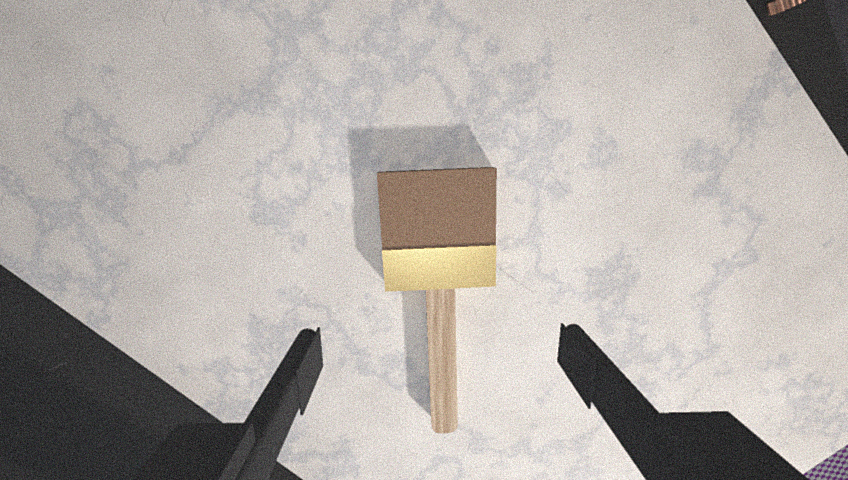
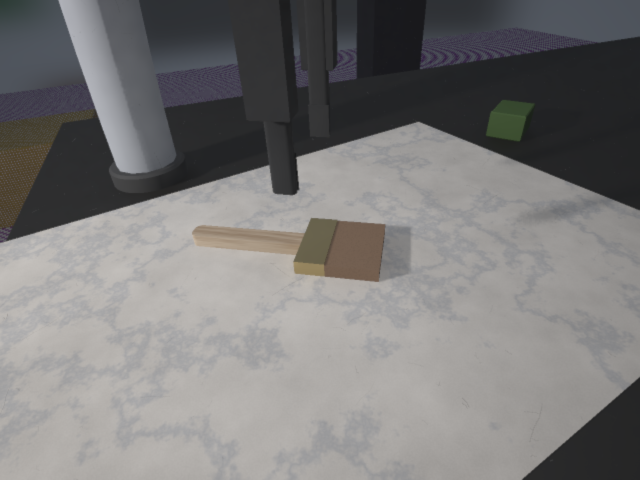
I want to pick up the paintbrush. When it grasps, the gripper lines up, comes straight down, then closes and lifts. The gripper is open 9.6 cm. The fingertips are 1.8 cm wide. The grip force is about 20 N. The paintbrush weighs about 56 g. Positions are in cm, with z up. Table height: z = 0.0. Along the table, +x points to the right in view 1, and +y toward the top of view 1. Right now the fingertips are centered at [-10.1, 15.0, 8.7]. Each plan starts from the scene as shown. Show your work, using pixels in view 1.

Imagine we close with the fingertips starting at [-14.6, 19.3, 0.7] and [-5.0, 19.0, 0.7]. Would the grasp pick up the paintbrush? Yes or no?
Open fingertips: [356, 207] and [518, 210]
Their height above the table: 0.7 cm
Way in: clear.
The fingers overlap it by 0.5 cm from their tips.
Width at the pads: 6.8 cm
Once gripped, the pads press on it head-on.
Weight: about 56 g
Center of mass: [439, 275], 4.2 cm horizontally from the middle of where it's gripped
The pads can hold that.
Answer: Yes

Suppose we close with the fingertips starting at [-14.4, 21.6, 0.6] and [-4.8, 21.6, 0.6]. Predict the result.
Open fingertips: [357, 167] and [523, 166]
Their height above the table: 0.6 cm
Way in: clear.
The fingers overlap it by 0.6 cm from their tips.
Width at the pads: 6.6 cm
Once gripped, the pads press on it head-on.
Weight: about 56 g
Center of mass: [439, 275], 6.3 cm horizontally from the middle of where it's gripped
The pads can hold that.
Answer: It's held firmly, and lifts cleanly.

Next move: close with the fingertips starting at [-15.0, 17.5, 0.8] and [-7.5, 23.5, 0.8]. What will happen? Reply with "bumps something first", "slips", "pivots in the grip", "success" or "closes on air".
Open fingertips: [350, 237] and [479, 132]
Their height above the table: 0.8 cm
Way in: clear.
The fingers overlap it by 0.4 cm from their tips.
They meet a corner or a slope.
That's too steep for friction to hold.
Answer: slips

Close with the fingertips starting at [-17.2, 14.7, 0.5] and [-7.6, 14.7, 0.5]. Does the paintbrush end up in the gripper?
Open fingertips: [317, 280] and [471, 278]
Their height above the table: 0.5 cm
Way in: a finger hits the paintbrush at [475, 269].
Answer: No.

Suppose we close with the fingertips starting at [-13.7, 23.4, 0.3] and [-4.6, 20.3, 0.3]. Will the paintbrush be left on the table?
Open fingertips: [369, 135] and [523, 189]
Their height above the table: 0.3 cm
Way in: clear.
The fingers overlap it by 0.9 cm from their tips.
They meet a corner or a slope.
That's too steep for friction to hold.
Answer: Yes
